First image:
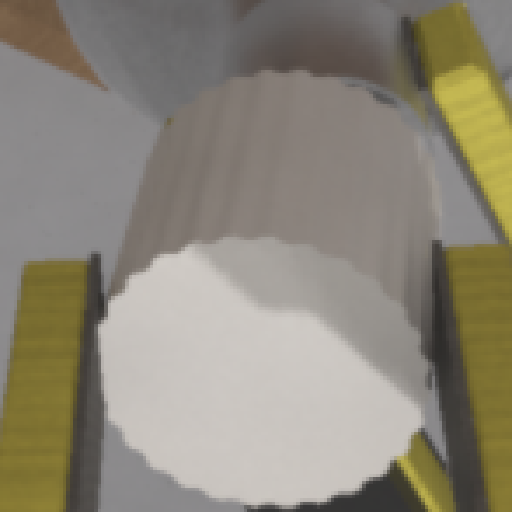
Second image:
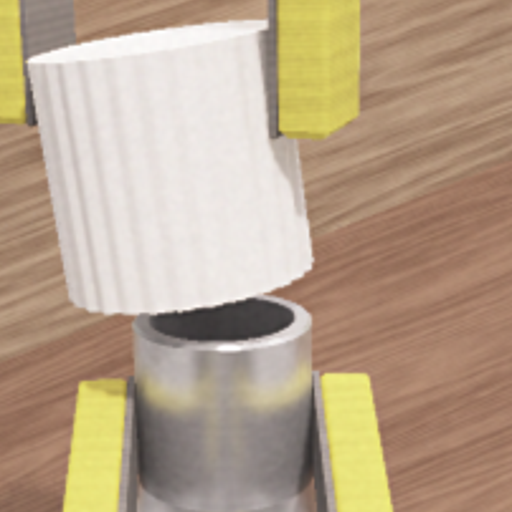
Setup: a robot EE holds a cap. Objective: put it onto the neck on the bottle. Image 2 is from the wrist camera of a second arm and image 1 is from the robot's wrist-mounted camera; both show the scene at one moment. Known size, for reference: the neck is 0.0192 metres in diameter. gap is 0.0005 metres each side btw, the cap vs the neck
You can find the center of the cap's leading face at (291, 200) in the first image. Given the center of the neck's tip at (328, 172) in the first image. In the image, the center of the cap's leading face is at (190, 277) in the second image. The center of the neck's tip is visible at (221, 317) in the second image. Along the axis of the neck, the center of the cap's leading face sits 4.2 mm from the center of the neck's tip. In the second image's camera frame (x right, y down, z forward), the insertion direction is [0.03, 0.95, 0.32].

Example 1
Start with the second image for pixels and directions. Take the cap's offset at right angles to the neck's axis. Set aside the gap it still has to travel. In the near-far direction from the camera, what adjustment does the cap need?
Move it nearer the camera.

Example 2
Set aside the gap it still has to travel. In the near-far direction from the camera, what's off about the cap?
It's too far from the camera.

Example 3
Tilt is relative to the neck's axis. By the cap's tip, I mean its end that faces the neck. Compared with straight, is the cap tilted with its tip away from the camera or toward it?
It's tilted with its tip toward the camera.

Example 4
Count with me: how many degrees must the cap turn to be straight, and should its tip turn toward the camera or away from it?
2.6 degrees, away from the camera.

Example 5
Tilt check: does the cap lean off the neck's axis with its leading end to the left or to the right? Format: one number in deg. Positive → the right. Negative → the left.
6.8

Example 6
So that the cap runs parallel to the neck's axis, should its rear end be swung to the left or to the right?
right
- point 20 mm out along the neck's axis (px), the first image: (340, 301)
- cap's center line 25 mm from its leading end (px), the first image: (260, 374)
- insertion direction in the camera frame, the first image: [0.01, -0.52, 0.85]
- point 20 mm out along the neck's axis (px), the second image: (217, 133)
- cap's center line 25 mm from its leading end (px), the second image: (154, 43)
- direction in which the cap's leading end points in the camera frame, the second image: [0.15, 0.95, 0.27]
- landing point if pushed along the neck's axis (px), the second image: (191, 315)
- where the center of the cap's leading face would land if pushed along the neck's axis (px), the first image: (289, 175)
